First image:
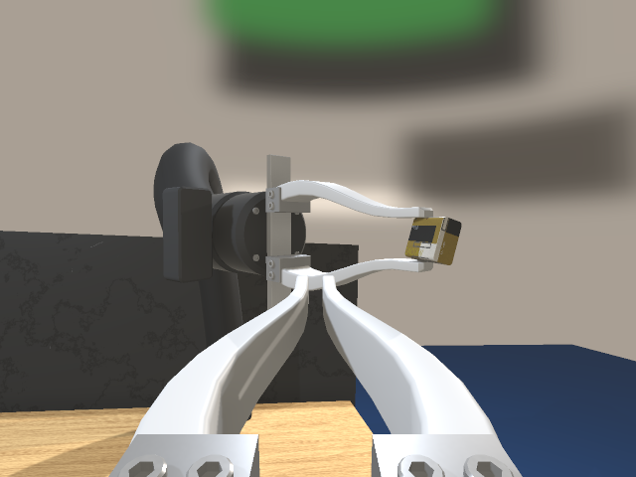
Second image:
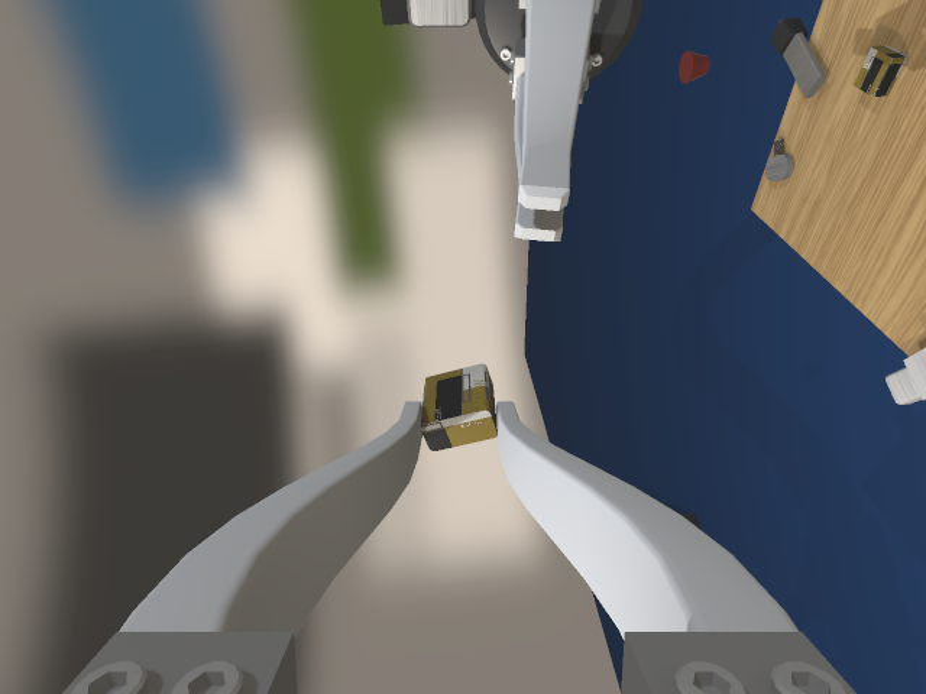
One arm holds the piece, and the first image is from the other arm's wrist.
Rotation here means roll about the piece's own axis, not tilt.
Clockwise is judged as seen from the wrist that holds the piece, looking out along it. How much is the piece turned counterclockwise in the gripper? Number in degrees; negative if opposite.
17
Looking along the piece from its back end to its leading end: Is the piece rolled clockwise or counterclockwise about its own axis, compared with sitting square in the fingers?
counterclockwise
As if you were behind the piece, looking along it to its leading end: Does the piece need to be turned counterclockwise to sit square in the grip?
no
